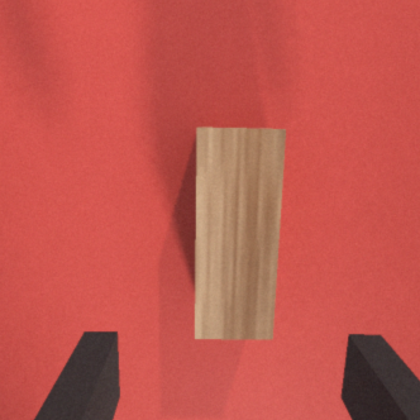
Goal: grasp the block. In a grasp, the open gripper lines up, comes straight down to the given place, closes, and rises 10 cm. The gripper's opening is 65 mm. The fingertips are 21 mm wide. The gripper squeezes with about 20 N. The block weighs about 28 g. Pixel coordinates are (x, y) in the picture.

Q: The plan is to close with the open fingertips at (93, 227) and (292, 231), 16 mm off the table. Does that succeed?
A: Yes.
